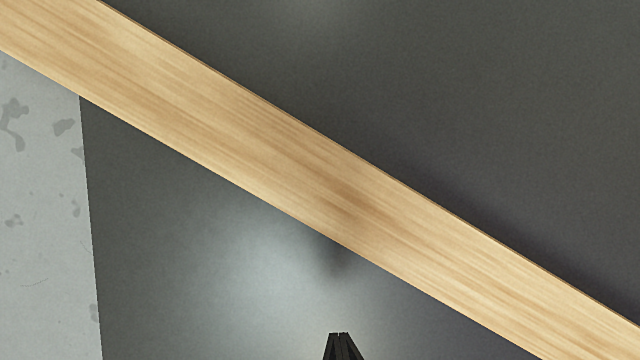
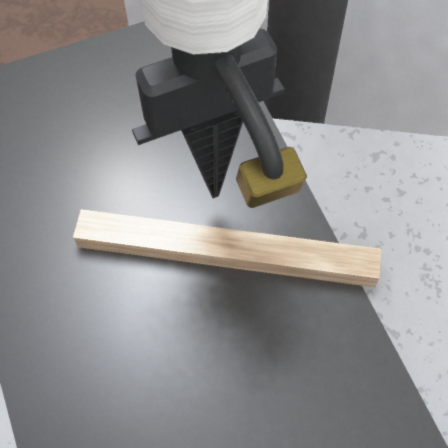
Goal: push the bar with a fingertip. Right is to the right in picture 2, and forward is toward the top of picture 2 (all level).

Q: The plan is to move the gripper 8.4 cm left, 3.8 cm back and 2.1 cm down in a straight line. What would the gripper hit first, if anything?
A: The bar
